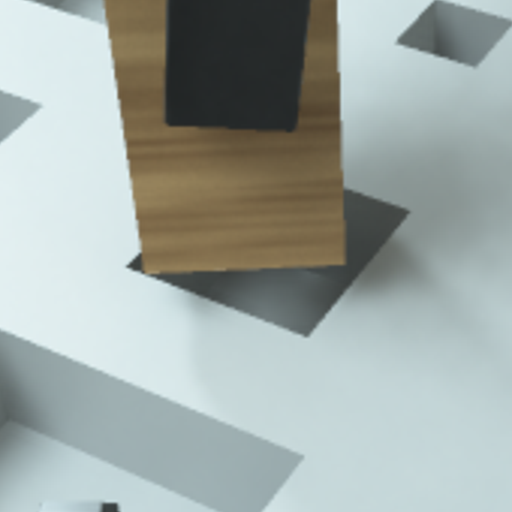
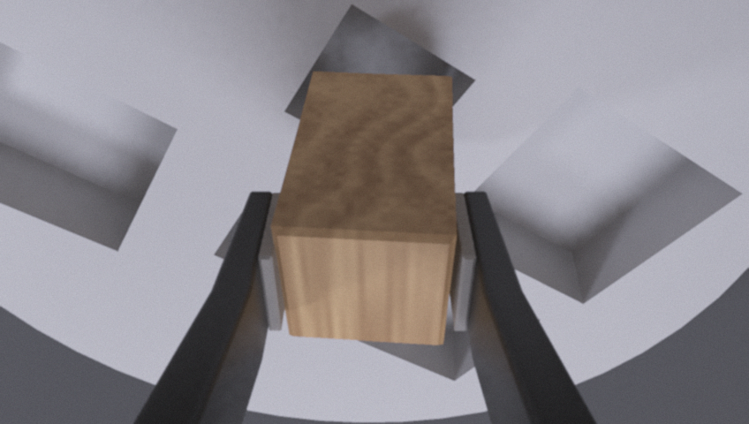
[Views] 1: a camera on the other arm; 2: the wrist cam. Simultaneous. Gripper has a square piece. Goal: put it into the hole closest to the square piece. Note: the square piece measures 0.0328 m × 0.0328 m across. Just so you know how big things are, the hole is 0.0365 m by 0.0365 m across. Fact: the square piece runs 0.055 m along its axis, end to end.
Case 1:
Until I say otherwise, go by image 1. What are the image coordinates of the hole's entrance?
[270, 238]
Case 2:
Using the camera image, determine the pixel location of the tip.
[245, 209]
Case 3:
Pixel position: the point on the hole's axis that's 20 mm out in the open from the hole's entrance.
[264, 147]
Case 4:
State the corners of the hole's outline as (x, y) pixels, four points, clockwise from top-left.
[237, 151], [411, 210], [307, 337], [125, 267]
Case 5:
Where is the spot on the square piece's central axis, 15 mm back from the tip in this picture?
[239, 139]
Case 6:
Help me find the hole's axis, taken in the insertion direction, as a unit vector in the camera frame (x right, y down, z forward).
[0.02, 0.70, 0.71]
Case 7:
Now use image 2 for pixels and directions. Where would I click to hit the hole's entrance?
[376, 96]
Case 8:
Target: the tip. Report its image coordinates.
[382, 127]
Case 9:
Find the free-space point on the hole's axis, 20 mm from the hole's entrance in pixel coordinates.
[370, 142]
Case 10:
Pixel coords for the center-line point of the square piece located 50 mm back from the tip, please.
[365, 276]
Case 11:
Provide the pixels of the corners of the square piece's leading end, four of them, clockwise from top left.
[319, 73], [446, 77], [437, 175], [326, 170]
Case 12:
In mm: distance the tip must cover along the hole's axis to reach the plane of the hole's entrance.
8.4 mm
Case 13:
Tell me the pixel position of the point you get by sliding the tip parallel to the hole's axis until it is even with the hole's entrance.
[384, 108]
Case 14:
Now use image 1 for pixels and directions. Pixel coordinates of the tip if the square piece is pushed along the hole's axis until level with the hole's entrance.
[248, 247]
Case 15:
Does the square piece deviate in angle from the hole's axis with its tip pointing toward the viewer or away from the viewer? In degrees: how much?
0°
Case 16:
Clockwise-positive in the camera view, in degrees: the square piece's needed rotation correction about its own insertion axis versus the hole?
32°
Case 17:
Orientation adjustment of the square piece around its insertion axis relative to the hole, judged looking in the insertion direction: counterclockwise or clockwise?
clockwise
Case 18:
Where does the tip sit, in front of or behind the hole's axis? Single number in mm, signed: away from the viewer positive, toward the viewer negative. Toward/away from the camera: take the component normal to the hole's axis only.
-1.8
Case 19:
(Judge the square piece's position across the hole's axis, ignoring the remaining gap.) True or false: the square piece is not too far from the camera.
True
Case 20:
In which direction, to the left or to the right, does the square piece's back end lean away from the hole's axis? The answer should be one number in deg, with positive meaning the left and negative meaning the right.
0
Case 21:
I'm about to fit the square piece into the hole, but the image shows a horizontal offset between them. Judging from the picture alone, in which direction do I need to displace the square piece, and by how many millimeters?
Right, 3.9 mm.
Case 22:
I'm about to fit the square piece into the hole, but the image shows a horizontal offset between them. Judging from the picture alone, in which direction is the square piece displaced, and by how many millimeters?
Left, 3.9 mm.
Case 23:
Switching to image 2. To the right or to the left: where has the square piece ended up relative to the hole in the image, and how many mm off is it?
To the right, 2.3 mm
